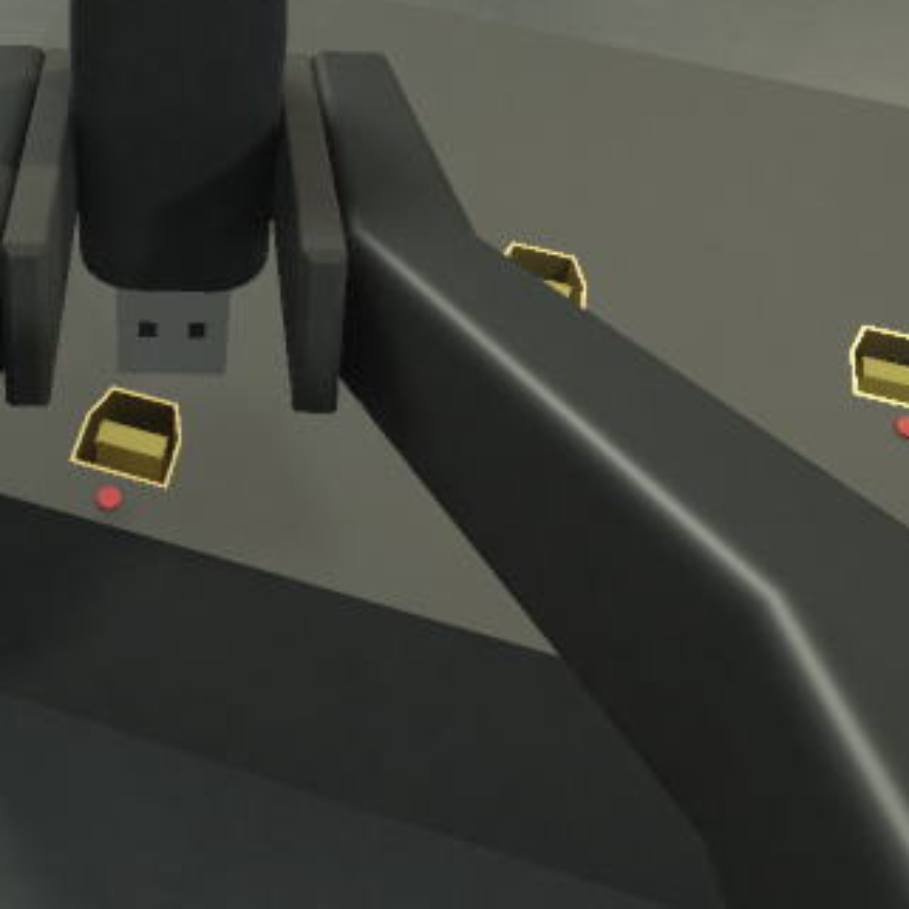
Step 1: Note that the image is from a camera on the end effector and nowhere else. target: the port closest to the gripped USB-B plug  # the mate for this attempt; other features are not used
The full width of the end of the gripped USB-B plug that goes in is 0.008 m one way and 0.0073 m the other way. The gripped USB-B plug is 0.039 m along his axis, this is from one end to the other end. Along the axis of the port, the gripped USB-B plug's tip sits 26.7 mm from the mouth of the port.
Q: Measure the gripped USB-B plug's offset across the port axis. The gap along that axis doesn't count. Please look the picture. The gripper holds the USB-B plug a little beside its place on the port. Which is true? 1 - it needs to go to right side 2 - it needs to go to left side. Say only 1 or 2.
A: 2
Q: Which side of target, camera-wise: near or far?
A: Near.
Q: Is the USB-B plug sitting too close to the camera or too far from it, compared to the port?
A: Too close
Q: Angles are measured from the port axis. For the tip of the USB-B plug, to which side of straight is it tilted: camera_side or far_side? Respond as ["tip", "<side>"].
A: ["tip", "camera_side"]
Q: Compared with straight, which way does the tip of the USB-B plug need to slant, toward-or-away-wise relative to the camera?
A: Away from the camera
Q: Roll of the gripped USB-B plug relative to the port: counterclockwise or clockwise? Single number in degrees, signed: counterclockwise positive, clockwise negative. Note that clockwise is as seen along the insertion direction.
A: 15
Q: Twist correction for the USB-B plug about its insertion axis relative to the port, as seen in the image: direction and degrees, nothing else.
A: clockwise 15°
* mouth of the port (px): (131,434)
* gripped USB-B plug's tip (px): (172,335)
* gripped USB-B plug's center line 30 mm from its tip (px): (177,48)
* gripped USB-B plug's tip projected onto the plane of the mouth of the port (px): (166,504)
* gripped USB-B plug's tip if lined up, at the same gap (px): (131,261)
